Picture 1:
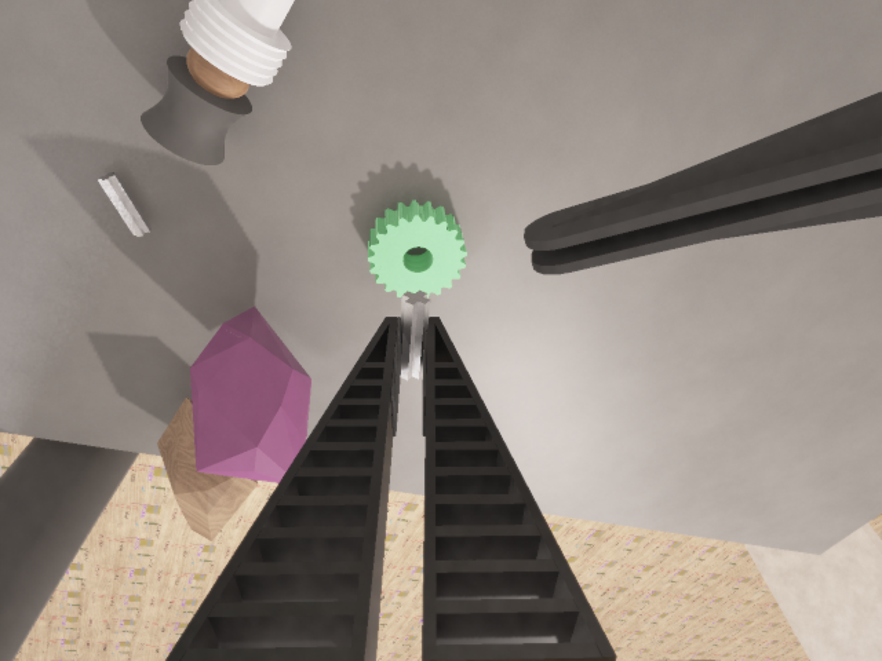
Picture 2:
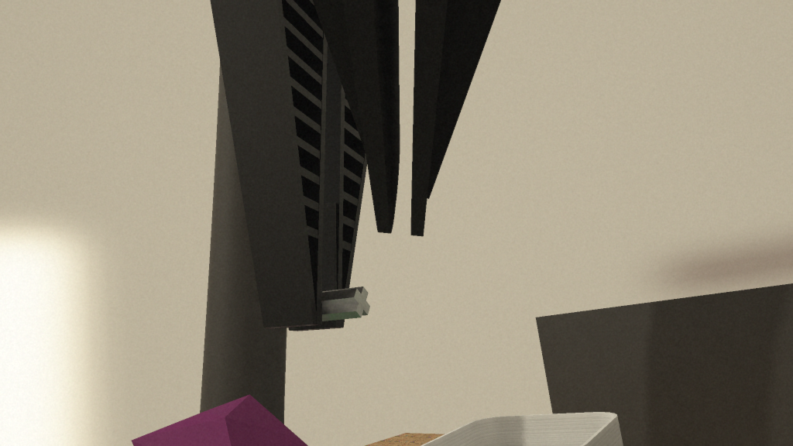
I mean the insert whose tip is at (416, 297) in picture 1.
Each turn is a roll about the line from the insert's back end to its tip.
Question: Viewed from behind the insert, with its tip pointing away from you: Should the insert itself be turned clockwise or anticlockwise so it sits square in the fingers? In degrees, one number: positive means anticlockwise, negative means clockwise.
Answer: -31
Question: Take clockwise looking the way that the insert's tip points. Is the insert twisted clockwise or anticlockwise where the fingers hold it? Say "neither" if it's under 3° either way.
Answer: Anticlockwise
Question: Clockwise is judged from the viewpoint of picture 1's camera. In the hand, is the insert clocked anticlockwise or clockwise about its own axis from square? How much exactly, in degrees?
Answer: 31° clockwise
